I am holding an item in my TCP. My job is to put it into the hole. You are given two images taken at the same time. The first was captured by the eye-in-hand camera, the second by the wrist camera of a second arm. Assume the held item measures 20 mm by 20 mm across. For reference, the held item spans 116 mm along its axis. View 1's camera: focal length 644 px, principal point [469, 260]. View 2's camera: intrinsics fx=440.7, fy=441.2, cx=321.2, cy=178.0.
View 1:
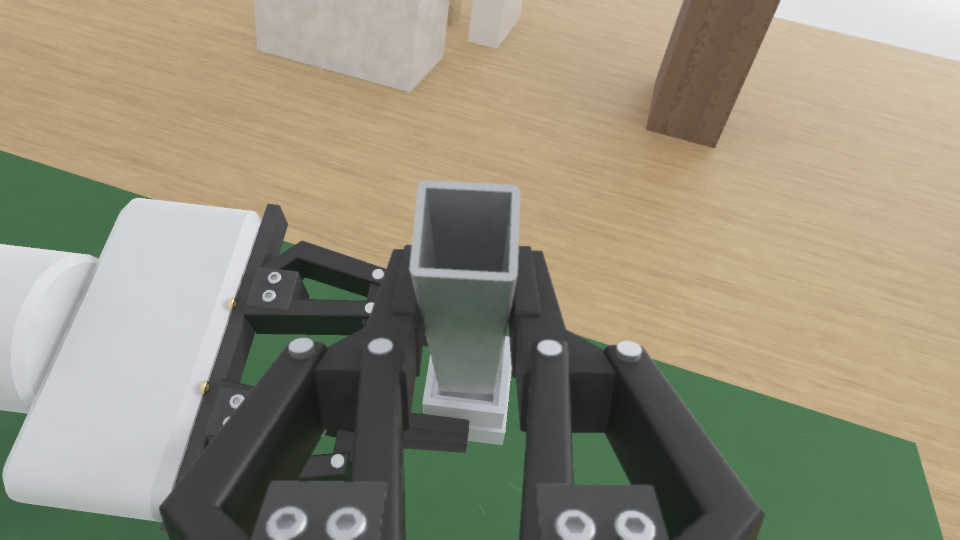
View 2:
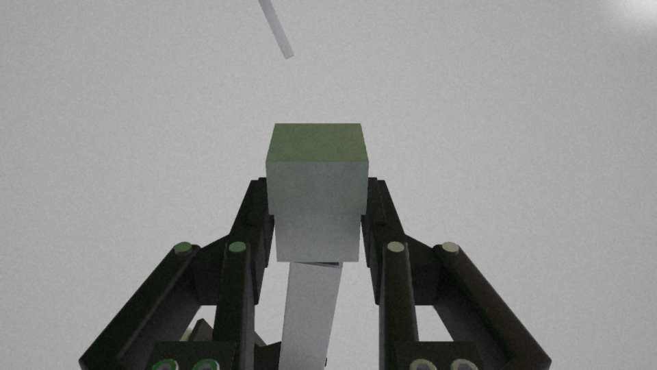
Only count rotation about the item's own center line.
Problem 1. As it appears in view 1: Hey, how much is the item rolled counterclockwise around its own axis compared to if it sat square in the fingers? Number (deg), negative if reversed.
-3

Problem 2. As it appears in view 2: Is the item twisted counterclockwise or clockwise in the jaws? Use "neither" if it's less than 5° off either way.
neither

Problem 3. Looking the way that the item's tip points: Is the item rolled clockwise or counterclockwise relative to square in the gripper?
Clockwise
